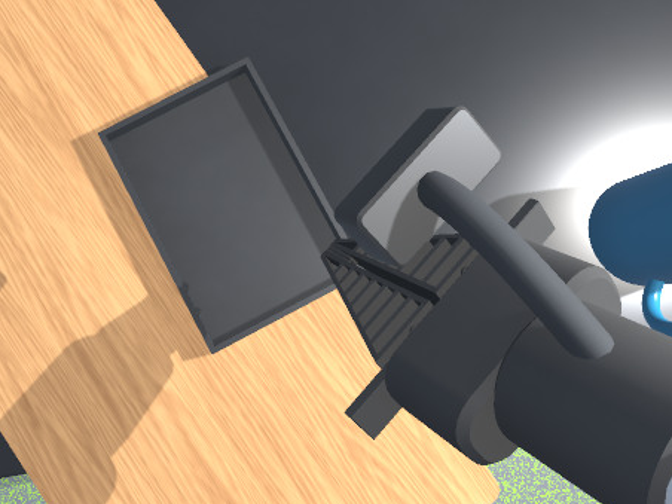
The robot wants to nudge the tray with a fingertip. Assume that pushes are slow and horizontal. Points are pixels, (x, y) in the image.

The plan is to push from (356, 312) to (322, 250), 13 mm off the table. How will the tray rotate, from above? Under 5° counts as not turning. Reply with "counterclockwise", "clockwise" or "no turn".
counterclockwise
